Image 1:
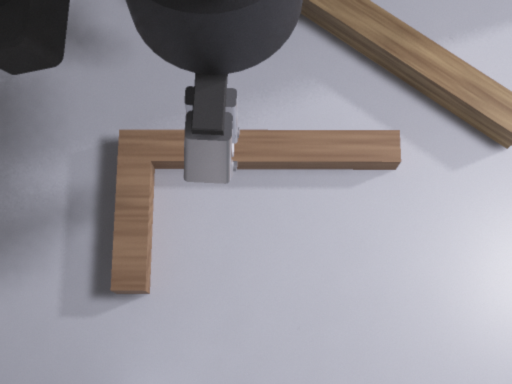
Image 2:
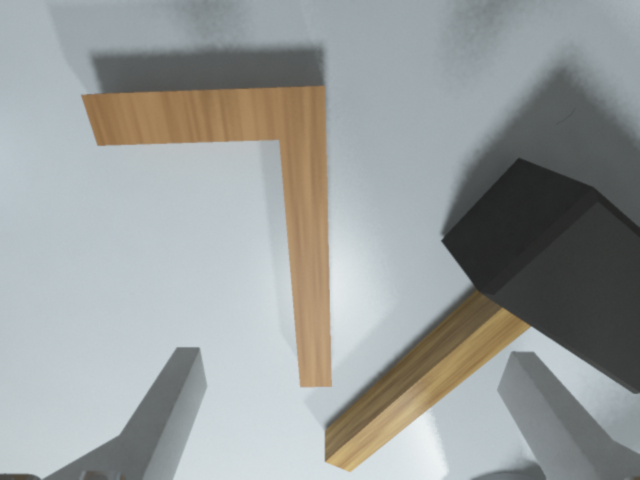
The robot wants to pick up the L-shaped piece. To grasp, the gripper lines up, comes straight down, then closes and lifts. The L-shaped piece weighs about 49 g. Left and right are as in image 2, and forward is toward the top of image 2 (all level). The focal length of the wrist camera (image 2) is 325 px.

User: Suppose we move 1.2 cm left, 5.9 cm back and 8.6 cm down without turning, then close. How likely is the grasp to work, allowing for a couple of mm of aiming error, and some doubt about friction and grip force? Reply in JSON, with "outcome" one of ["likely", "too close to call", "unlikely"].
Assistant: {"outcome": "likely"}

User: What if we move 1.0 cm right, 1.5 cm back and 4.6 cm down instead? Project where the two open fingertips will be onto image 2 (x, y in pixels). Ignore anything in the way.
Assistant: (270, 303) and (462, 306)

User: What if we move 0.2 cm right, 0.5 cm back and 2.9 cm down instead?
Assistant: (239, 312) and (464, 316)
